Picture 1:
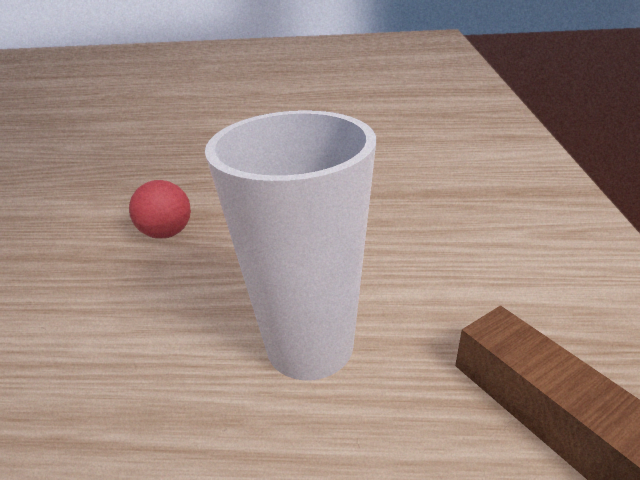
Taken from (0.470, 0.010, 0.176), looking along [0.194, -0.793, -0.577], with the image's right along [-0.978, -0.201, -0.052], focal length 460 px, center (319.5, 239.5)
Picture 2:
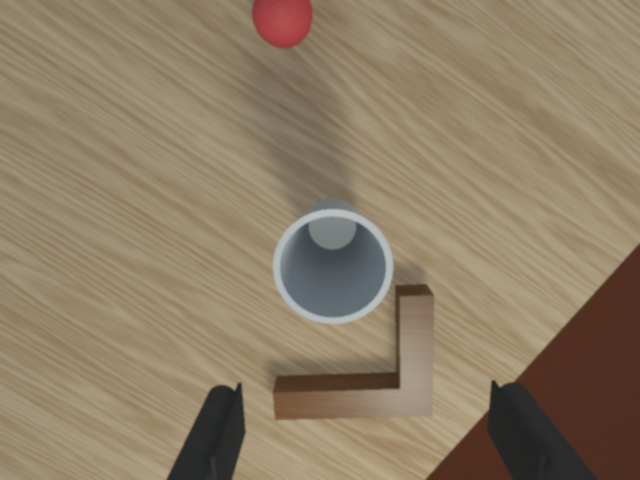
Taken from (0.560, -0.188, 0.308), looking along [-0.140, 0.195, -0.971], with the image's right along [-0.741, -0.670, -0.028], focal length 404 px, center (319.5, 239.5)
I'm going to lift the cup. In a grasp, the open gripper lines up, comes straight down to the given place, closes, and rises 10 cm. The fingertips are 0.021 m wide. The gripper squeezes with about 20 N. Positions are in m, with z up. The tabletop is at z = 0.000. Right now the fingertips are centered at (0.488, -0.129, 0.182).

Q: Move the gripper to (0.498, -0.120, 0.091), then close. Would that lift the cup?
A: No

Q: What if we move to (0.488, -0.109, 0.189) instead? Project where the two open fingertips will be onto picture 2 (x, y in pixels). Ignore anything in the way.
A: (204, 455) and (454, 454)

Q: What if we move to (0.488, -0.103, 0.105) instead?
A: (243, 347) and (400, 346)
